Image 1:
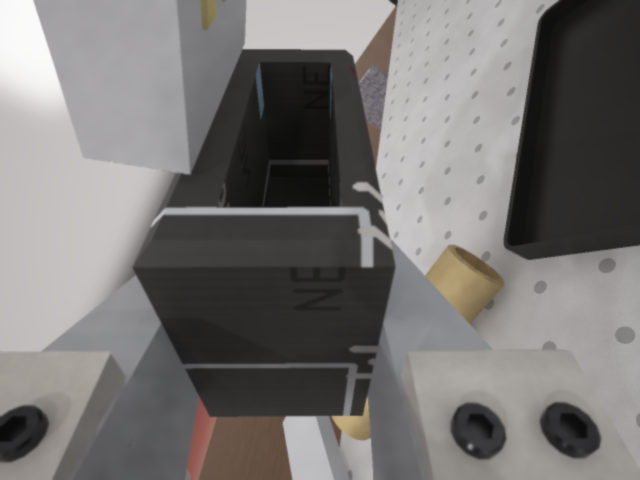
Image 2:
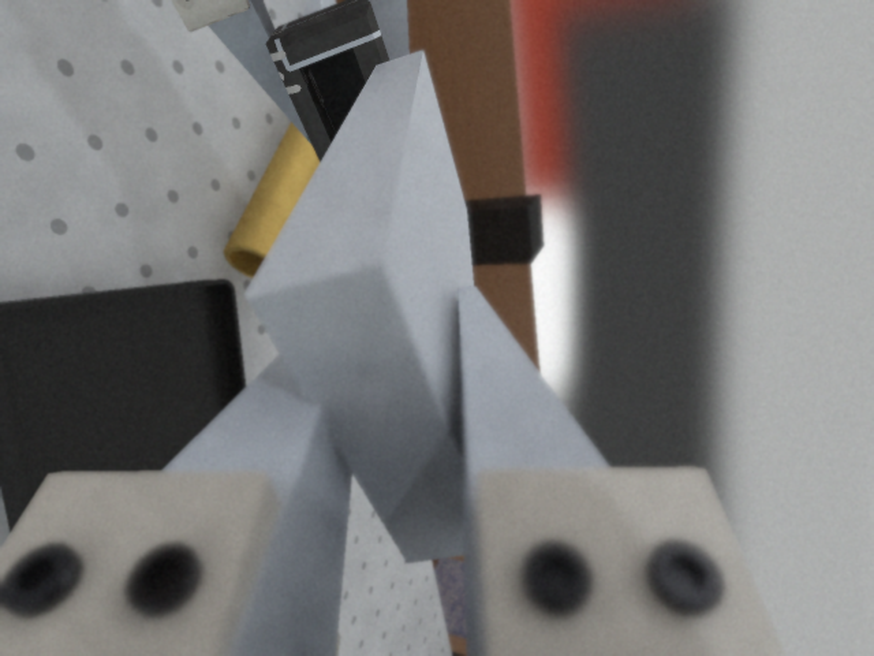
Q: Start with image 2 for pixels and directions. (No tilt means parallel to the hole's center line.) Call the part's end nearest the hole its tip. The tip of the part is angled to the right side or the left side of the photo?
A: It is angled to the right side.
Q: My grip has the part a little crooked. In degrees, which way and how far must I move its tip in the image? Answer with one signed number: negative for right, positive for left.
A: 10°
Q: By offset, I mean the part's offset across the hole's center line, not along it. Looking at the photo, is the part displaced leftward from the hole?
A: No
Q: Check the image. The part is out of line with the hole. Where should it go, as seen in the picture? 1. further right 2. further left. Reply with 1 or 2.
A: 2
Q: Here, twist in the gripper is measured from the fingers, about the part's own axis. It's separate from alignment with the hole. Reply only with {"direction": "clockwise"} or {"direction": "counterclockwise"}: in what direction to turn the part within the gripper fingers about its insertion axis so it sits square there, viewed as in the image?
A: {"direction": "clockwise"}
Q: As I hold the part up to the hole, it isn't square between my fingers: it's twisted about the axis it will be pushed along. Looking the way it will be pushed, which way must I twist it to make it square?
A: Clockwise
